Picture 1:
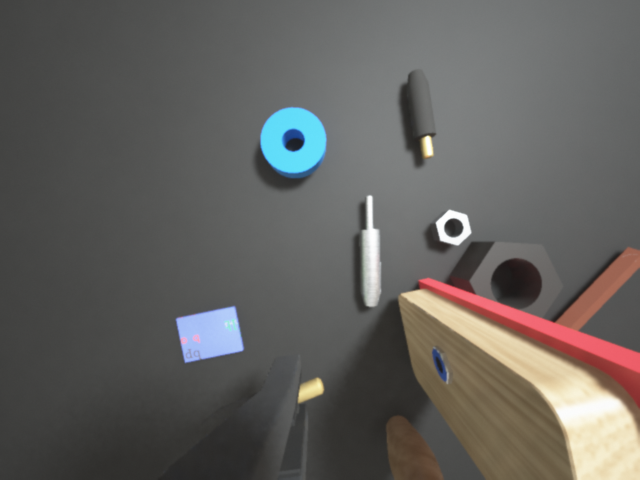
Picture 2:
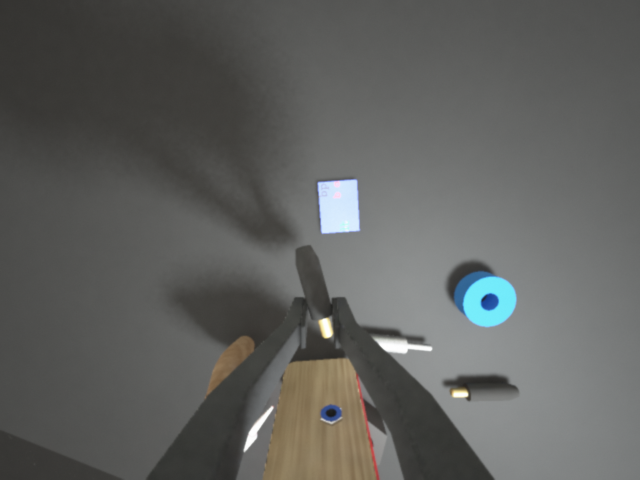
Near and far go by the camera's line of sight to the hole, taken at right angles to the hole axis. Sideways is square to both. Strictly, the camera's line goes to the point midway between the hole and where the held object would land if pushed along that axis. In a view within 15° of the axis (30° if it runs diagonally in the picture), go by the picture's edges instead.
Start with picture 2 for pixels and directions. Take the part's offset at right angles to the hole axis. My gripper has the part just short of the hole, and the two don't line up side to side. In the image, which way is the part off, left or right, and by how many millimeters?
Right, 1.5 mm
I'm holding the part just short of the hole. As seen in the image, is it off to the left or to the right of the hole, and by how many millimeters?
To the right, 1.5 mm
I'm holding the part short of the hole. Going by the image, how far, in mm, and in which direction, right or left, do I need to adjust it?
1.5 mm, left
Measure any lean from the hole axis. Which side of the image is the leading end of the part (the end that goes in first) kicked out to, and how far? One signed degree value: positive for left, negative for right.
-10°
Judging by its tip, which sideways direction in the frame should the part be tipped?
Left
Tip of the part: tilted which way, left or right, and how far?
10° to the right
